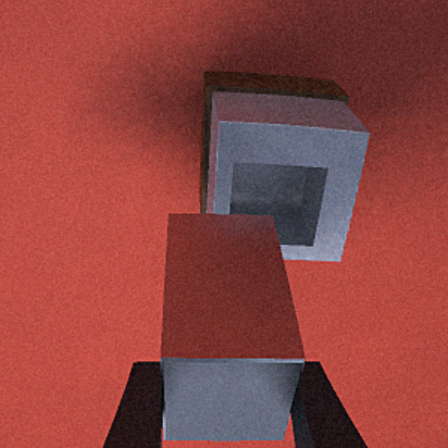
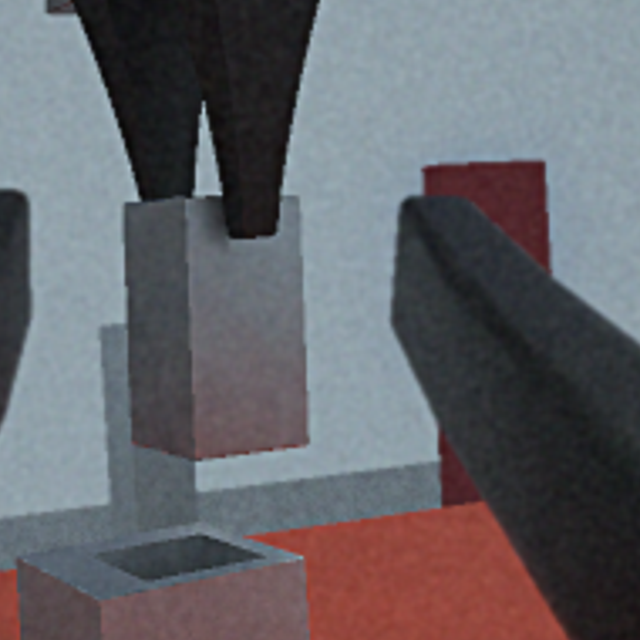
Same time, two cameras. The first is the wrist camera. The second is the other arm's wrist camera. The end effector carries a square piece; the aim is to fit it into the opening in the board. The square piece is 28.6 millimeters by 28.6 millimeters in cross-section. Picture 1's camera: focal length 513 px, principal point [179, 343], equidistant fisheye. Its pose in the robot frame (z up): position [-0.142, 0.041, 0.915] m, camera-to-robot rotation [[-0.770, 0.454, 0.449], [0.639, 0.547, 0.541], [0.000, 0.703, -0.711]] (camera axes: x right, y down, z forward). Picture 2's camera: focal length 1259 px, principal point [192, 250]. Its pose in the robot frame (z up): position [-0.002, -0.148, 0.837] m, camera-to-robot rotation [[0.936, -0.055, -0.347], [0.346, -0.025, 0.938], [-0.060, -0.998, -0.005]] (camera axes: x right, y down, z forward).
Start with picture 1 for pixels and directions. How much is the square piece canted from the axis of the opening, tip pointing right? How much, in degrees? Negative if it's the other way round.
1
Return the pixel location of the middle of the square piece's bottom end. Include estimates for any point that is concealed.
[218, 254]
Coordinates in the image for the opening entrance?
[276, 206]
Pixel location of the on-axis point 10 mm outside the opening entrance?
[281, 221]
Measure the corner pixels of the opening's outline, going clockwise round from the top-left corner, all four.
[233, 162], [328, 168], [313, 246], [226, 243]
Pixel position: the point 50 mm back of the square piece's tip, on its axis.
[227, 389]
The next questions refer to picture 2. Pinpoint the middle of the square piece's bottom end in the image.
[218, 445]
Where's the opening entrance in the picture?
[175, 555]
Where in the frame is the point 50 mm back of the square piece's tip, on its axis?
[210, 219]
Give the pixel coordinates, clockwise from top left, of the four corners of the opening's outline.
[87, 555], [201, 533], [267, 556], [146, 581]
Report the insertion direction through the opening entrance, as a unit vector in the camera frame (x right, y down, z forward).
[0.06, 1.00, 0.00]
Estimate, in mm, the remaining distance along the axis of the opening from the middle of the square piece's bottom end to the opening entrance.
28.2 mm
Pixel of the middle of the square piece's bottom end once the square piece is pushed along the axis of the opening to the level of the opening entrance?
[226, 573]
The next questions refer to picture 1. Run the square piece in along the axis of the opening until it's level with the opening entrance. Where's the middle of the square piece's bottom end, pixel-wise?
[213, 207]
